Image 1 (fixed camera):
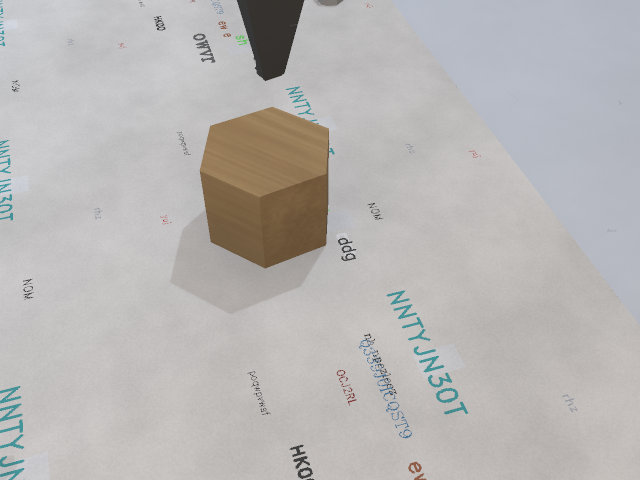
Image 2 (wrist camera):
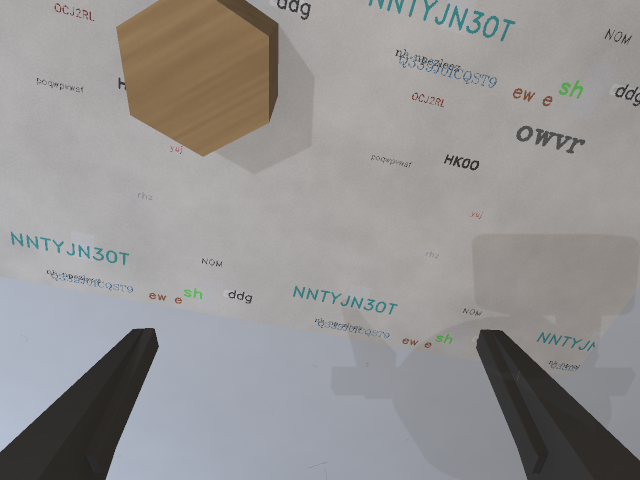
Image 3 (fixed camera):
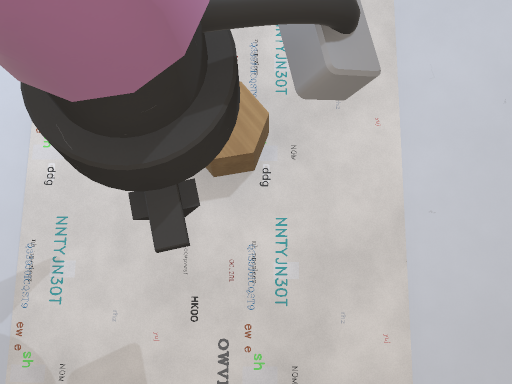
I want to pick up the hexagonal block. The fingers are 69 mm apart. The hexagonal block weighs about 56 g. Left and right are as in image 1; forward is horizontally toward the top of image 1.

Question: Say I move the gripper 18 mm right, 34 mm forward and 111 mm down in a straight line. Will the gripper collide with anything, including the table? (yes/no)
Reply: yes
